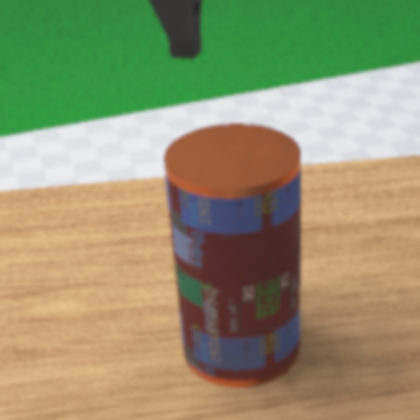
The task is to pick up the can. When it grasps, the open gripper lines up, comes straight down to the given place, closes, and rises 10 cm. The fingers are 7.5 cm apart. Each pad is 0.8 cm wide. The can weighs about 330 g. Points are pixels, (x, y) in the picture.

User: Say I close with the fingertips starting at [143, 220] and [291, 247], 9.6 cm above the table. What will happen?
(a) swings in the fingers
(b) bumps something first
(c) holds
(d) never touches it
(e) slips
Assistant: e
